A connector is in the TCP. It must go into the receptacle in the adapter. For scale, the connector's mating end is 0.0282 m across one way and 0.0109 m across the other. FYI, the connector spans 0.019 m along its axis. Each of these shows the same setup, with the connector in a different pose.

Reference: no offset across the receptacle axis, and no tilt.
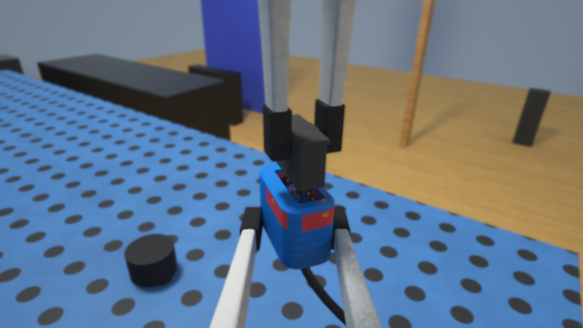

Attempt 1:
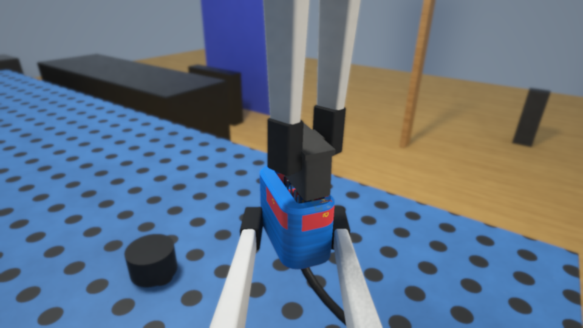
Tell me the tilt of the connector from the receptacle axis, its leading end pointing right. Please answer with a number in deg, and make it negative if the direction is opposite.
1
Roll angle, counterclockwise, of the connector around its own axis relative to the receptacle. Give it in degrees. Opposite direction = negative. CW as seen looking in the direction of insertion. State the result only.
2
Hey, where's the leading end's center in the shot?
x=302, y=180
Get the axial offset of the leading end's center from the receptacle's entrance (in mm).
2.4 mm

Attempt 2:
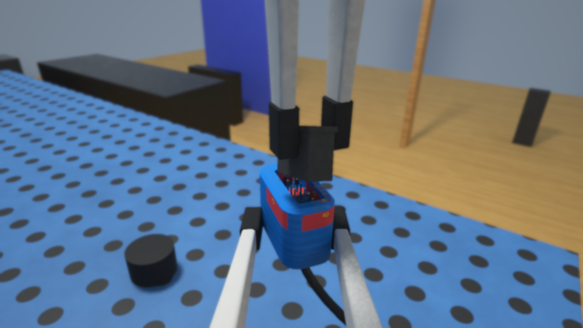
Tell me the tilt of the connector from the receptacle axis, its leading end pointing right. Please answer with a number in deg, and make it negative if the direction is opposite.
-1
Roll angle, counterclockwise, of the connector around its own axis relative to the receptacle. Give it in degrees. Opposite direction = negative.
3
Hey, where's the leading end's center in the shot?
x=302, y=176
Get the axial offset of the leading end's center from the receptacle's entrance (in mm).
6.1 mm

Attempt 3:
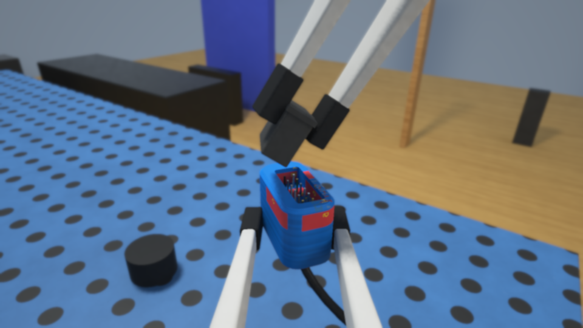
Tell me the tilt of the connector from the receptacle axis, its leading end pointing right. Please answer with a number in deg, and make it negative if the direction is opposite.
-32
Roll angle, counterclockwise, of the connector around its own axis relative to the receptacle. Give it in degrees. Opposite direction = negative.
-17
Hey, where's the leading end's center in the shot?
x=271, y=149
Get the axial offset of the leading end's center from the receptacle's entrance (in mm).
15.0 mm

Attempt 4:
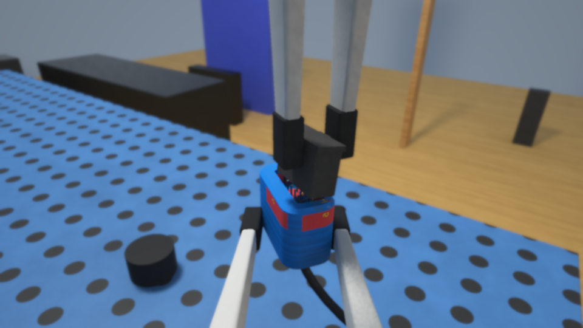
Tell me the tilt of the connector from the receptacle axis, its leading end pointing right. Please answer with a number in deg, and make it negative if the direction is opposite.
-6
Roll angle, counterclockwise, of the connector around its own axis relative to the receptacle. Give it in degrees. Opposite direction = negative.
6
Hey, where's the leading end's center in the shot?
x=303, y=182
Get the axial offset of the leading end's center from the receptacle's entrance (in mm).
3.9 mm

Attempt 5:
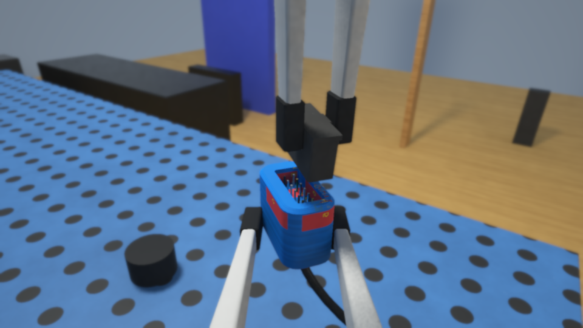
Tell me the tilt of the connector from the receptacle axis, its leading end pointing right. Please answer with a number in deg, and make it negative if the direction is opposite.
-4
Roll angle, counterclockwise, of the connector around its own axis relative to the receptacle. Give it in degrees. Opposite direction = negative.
0
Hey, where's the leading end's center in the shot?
x=306, y=162
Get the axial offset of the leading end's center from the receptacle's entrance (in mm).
7.4 mm

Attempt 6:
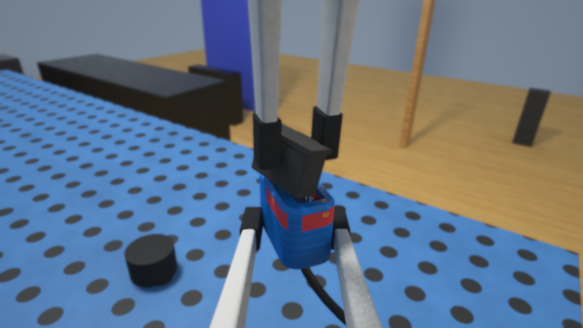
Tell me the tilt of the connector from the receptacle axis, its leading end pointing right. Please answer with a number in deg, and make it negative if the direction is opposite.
-13
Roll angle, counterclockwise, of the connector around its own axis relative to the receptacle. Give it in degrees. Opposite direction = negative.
23
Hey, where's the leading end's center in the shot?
x=282, y=180
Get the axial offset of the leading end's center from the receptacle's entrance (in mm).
2.4 mm

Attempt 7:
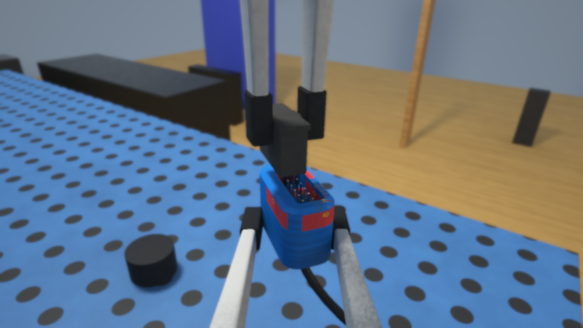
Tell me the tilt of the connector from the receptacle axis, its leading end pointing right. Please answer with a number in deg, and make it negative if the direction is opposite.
0
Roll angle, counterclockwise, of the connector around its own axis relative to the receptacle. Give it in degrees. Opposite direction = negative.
0
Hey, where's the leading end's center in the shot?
x=281, y=160
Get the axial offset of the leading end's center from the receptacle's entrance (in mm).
9.1 mm
